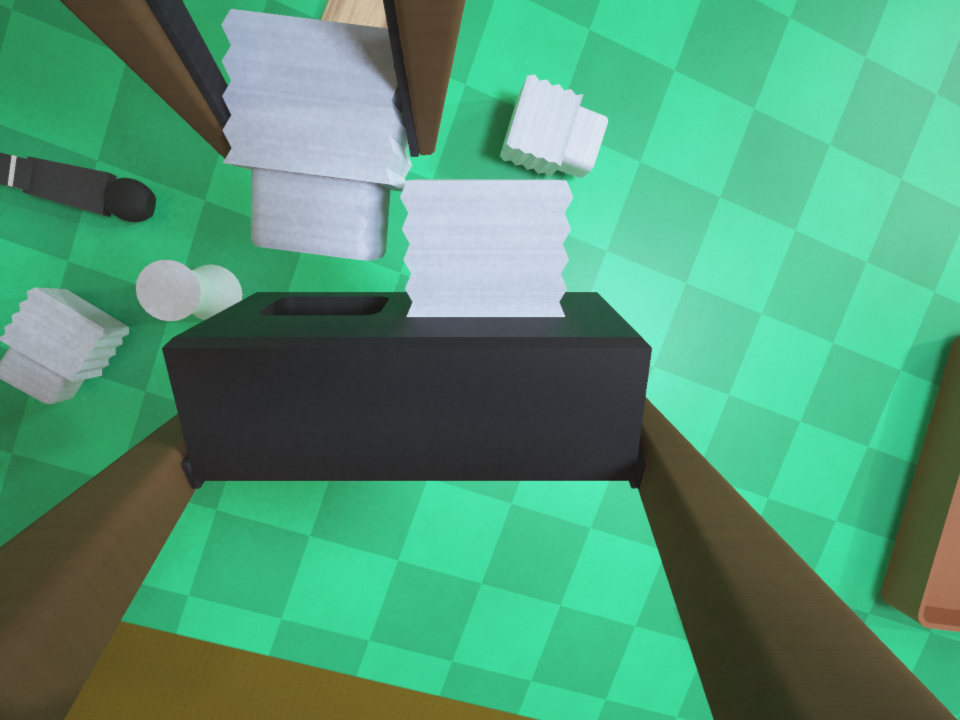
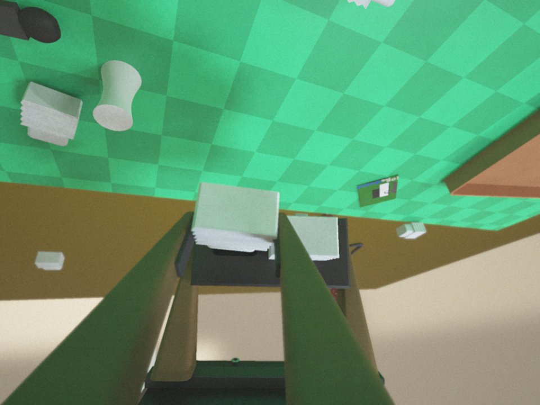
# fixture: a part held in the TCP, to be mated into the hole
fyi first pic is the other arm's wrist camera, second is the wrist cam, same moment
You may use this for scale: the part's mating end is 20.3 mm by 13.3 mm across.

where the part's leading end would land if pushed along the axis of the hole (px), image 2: x=234, y=237
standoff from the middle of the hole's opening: 9 mm
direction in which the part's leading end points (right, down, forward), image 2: [-0.17, 0.33, 0.93]

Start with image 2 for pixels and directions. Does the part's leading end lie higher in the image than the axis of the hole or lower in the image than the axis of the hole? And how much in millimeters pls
1 mm higher

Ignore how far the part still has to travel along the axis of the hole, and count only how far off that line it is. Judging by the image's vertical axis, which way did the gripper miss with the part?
Up

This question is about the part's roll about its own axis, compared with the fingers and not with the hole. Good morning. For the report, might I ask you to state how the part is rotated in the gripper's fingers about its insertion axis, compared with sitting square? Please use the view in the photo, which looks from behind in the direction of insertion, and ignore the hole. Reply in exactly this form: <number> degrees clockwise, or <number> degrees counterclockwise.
3 degrees clockwise

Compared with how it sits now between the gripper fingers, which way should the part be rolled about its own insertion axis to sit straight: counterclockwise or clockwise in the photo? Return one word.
counterclockwise
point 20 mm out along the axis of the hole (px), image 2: x=230, y=233
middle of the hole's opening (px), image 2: x=234, y=240

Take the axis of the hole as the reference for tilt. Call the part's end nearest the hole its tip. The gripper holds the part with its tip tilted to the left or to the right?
The tip is tilted to the left.

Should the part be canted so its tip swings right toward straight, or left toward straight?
Right
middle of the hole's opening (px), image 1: x=327, y=305
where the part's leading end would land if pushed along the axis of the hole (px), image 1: x=327, y=303
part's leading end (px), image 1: x=321, y=251
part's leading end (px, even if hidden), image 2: x=232, y=234
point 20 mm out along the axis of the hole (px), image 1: x=313, y=184

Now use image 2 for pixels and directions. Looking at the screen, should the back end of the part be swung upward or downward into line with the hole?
downward
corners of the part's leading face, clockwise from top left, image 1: x=248, y=245, x=282, y=243, x=385, y=257, x=367, y=261

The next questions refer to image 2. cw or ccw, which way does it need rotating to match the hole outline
ccw

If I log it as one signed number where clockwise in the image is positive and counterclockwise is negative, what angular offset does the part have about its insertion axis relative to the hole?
3°
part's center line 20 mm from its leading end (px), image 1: x=326, y=126

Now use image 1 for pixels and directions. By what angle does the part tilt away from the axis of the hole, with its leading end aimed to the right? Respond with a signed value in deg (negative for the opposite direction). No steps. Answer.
-9

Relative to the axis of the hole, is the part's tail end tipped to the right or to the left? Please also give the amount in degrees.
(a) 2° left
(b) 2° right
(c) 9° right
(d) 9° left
c

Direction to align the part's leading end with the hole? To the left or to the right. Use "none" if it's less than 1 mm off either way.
none
